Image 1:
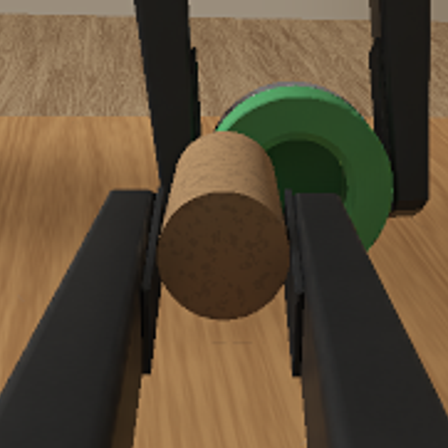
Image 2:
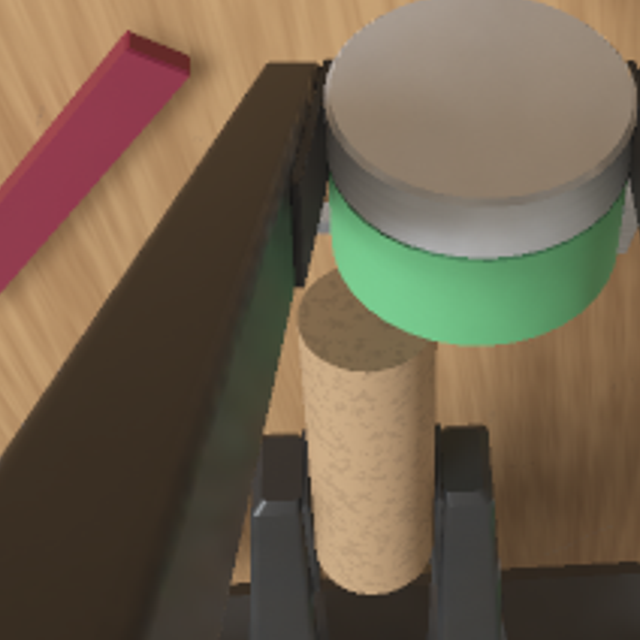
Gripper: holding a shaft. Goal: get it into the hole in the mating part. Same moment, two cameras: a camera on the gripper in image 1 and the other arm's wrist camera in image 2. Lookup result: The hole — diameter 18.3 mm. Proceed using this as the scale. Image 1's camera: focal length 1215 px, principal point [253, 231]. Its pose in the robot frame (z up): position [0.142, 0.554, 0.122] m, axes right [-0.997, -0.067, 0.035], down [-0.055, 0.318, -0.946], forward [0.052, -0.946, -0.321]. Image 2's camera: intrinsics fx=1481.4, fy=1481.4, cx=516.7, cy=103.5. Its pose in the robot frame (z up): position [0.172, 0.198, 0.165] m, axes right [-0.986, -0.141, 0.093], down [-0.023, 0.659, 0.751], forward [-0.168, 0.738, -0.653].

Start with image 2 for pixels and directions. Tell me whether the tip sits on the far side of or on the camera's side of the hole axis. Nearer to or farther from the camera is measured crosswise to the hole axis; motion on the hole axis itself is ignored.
Camera's side
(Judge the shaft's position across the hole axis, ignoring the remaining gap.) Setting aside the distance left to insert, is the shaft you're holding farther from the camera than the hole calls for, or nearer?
Nearer
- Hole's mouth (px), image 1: [297, 190]
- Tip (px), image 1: [224, 181]
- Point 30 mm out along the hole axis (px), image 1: [308, 227]
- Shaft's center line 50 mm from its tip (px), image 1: [223, 251]
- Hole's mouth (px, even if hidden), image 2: [475, 233]
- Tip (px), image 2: [367, 315]
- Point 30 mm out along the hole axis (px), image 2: [468, 381]
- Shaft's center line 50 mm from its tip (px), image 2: [374, 530]
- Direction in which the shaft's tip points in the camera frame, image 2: [0.05, -0.73, -0.68]
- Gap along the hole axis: 10.6 mm
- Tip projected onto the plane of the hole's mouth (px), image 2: [365, 259]
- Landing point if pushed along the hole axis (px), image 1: [225, 170]
